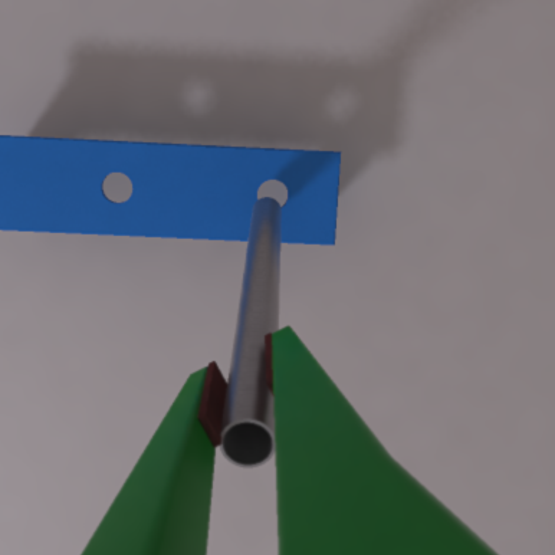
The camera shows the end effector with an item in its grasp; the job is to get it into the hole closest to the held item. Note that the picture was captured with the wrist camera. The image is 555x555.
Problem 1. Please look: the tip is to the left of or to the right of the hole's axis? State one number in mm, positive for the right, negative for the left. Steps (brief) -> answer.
Tip at (267, 211), hole at (272, 195)
Gap along the axis ≈ 7.7 mm
Pushed straight in, it lands at (266, 207)
Its miss has a component of 6.5 px to the left
Scale that way ≈ 3.81 px/mm
Offset = 6.5 / 3.81 = 1.7 mm
=> -1.7
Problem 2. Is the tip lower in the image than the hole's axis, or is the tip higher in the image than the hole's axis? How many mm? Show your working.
Tip at (267, 211), hole at (272, 195)
Gap along the axis ≈ 7.7 mm
Pushed straight in, it lands at (266, 207)
Its miss has a component of 12.2 px toward the bottom of the picture
Scale that way ≈ 3.8 px/mm
Offset = 12.2 / 3.8 = 3.2 mm
=> 3.2 mm lower
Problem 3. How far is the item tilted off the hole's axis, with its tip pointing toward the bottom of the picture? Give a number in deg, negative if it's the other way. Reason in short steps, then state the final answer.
Tip at (267, 211)
50 mm back along its center line: (260, 287)
If it were straight, that would be at (273, 244)
The difference has a component of 44.5 px toward the bottom of the picture
At about 5.14 px/mm, that's 44.5 / 5.14 = 8.7 mm
Its tail end leans asin(8.7 / 50) = 10° that way, so its tip points toward the top of the picture
=> -10
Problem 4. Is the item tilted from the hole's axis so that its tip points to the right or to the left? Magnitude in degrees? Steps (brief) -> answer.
Tip at (267, 211)
50 mm back along its center line: (260, 287)
If it were straight, that would be at (273, 244)
The difference has a component of 12.8 px to the left
At about 5.24 px/mm, that's 12.8 / 5.24 = 2.4 mm
Its tail end leans asin(2.4 / 50) = 3° that way, so its tip points to the right
=> 3° right
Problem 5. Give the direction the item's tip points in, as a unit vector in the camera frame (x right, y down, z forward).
[0.03, -0.35, 0.94]
